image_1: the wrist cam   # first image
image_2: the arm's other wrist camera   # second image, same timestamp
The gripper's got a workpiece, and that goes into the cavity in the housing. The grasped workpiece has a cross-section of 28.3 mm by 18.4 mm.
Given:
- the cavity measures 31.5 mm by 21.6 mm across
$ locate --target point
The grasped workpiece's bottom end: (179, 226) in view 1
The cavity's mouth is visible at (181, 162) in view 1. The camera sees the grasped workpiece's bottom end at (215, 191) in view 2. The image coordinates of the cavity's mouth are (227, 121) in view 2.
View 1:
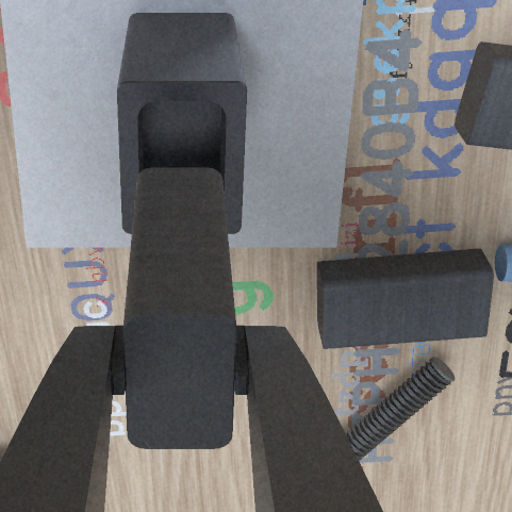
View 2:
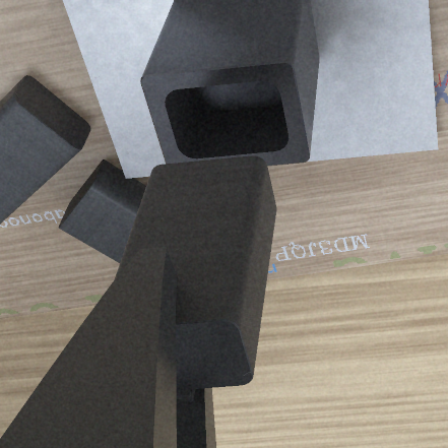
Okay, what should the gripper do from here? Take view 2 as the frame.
It's lined up and straight, so push it straight in.
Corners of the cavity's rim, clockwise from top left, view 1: (137, 101), (226, 101), (223, 218), (140, 218)
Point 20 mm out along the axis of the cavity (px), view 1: (182, 197)
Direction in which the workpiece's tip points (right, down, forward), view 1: [0.00, -0.55, 0.83]
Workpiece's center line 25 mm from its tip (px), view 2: (200, 255)
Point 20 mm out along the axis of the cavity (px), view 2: (218, 161)
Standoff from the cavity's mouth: 33.0 mm
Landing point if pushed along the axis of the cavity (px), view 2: (231, 122)
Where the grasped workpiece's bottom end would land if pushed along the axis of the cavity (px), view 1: (179, 165)
